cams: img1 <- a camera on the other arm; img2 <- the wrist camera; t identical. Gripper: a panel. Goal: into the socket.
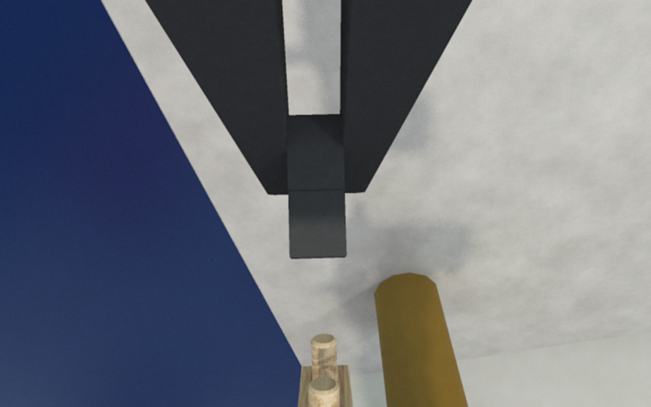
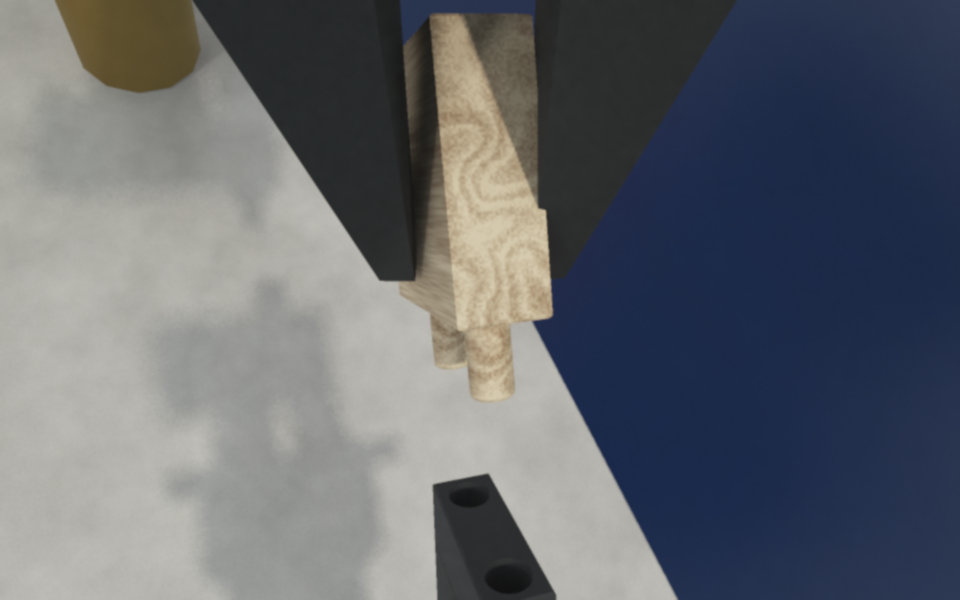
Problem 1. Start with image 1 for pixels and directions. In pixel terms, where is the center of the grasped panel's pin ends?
[323, 358]
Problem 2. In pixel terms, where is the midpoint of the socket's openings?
[318, 252]
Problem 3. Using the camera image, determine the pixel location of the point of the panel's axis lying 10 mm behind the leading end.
[325, 397]
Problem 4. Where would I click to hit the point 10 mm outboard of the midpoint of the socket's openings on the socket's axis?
[319, 296]
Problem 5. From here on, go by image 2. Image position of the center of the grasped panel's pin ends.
[471, 379]
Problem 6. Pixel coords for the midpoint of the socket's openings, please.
[487, 531]
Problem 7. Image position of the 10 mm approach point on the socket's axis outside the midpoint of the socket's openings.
[486, 481]
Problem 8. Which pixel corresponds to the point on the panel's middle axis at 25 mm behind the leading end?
[458, 226]
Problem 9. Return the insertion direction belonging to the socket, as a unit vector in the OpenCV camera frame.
[0.01, 0.94, 0.33]
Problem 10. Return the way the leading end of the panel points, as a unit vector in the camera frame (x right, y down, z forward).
[0.08, 0.99, 0.15]
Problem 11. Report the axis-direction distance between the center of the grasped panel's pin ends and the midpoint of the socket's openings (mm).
26
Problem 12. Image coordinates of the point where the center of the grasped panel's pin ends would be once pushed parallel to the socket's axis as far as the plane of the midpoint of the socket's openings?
[473, 511]
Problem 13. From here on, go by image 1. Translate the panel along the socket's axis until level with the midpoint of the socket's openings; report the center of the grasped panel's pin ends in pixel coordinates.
[320, 250]
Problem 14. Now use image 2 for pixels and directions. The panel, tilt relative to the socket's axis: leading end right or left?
Right
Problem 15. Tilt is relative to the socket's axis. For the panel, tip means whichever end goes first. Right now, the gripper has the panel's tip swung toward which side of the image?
Right
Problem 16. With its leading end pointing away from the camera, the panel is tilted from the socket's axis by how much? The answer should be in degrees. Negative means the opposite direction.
-11
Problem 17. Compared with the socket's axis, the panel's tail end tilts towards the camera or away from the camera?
Away
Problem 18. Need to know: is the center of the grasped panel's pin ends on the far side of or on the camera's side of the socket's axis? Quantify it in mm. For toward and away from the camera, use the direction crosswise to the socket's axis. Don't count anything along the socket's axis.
5 mm to the far side
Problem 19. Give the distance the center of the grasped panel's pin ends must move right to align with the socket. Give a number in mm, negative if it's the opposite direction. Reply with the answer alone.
2
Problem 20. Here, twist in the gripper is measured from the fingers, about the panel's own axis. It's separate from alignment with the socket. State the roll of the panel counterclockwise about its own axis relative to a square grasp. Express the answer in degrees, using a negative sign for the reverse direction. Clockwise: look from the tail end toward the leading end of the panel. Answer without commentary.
17
